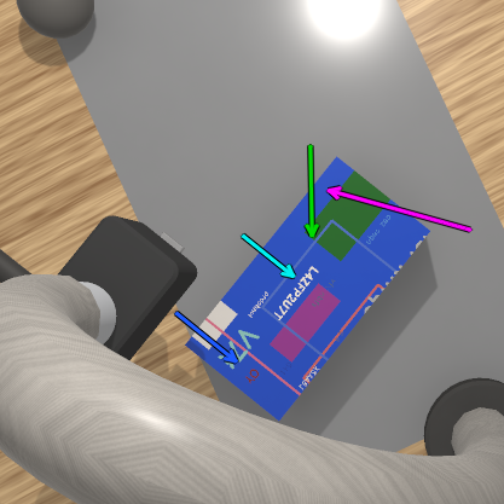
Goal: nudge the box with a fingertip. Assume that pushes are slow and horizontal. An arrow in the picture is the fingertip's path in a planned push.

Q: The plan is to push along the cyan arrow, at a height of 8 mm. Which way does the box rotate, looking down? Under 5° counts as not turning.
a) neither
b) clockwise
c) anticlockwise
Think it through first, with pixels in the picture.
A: The push goes from (243, 236) to (293, 275).
In the picture, it goes mostly right.
The center of mass is at (311, 287).
The push's line passes through the center of mass.
Pushing right, through the center of mass, slides it with almost no turn.
Answer: a
